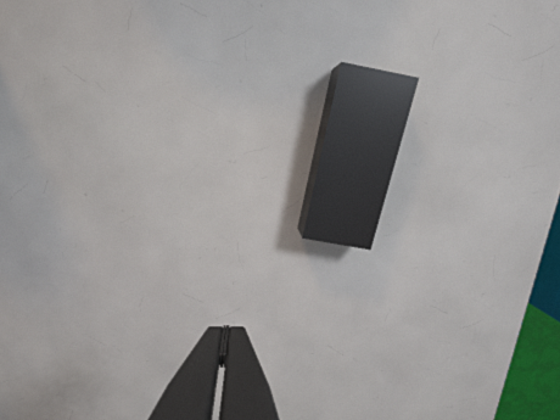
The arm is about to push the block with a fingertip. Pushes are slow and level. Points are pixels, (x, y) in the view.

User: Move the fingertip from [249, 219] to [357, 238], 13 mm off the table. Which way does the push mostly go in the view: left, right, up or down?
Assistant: right

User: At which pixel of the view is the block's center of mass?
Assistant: [351, 161]

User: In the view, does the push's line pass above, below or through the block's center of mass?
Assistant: Below it

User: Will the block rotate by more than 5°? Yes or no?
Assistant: Yes
